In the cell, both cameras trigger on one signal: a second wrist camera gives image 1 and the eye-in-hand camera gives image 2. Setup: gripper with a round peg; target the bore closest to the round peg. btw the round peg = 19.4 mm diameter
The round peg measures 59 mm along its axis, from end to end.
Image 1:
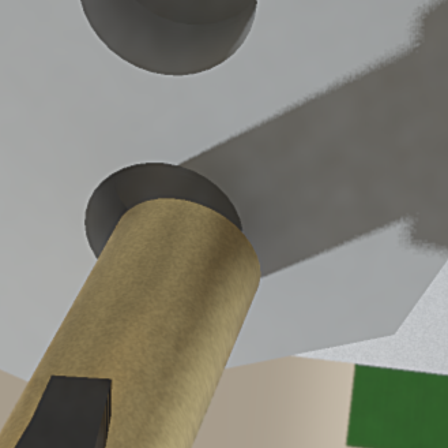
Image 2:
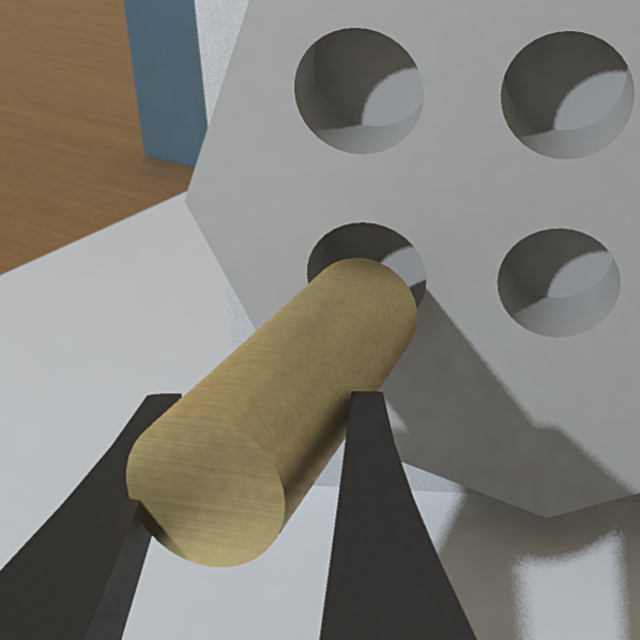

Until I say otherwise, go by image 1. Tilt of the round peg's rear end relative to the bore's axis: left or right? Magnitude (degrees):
Left, 6°

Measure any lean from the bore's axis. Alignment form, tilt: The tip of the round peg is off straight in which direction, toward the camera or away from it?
The tip is off straight by 10° toward the camera.

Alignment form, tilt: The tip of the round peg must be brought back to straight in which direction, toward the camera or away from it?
The tip must be brought back 10° away from the camera.
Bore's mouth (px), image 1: x=163, y=232
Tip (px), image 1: x=186, y=259
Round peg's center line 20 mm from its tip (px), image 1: x=131, y=372
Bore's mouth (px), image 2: x=366, y=277
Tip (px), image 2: x=361, y=312
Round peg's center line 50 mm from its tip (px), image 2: x=238, y=452
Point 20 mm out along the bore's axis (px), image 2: x=345, y=335
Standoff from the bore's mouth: 5.4 mm
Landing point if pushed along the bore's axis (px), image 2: x=367, y=297
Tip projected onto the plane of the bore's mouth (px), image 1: x=193, y=236
